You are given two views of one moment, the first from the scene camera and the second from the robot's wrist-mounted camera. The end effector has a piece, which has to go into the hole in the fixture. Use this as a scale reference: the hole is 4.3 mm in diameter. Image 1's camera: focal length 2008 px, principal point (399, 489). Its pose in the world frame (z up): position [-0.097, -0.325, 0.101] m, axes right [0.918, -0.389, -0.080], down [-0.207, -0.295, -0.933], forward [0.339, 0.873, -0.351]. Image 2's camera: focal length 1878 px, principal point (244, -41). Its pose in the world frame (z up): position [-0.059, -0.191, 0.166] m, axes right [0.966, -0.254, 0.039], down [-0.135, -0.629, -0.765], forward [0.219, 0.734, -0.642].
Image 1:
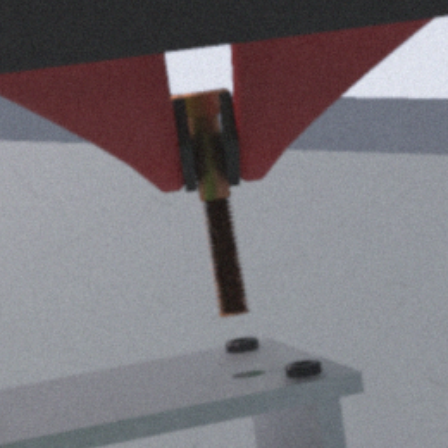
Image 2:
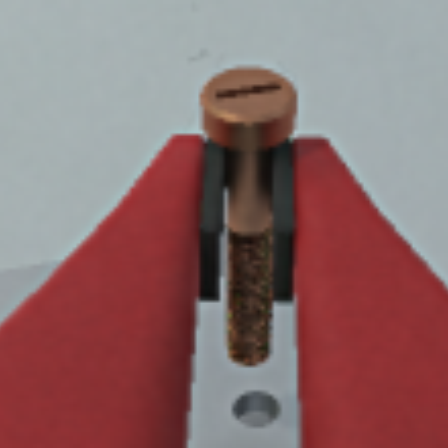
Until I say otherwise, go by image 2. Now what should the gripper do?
Tilt the piece's rear end 2.8° towards the camera, pivoting on its tip. Move the piece 0.7 mm right and 0.8 mm away from the camera. Then push it straight in.
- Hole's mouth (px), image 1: (249, 374)
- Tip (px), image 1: (234, 314)
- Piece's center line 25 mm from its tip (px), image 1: (201, 110)
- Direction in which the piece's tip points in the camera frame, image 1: [0.14, 0.97, 0.20]
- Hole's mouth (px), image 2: (256, 409)
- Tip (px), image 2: (249, 351)
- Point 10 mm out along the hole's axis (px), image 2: (258, 327)
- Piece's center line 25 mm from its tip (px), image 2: (248, 114)
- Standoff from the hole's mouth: 7.9 mm
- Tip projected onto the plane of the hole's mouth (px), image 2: (248, 415)
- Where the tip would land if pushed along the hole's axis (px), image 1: (243, 376)
